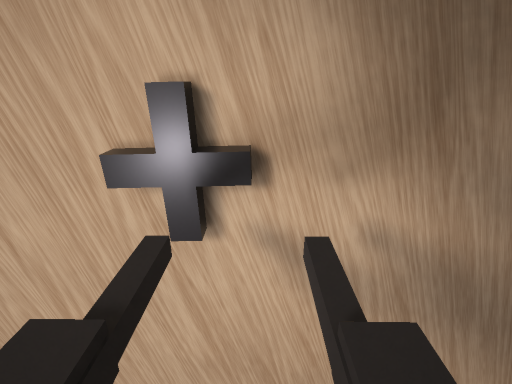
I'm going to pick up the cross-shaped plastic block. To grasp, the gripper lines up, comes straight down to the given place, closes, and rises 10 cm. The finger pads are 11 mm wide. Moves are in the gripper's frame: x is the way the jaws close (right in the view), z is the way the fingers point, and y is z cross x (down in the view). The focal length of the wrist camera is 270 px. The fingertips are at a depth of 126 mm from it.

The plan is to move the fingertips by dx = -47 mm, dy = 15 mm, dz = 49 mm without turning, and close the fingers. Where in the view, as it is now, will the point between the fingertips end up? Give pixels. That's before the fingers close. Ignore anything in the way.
[171, 222]

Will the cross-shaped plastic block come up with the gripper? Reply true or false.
true

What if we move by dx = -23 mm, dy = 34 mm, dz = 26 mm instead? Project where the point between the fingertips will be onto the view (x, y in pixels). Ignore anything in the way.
[203, 269]

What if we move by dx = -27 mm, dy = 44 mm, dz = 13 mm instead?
[194, 298]

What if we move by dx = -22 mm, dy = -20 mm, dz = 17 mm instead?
[194, 191]

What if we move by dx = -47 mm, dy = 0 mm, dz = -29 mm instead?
[105, 288]

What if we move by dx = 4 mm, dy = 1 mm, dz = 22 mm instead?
[247, 225]

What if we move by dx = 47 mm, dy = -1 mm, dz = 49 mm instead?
[316, 201]

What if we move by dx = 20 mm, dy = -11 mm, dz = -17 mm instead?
[284, 244]

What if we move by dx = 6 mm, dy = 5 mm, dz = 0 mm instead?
[250, 254]
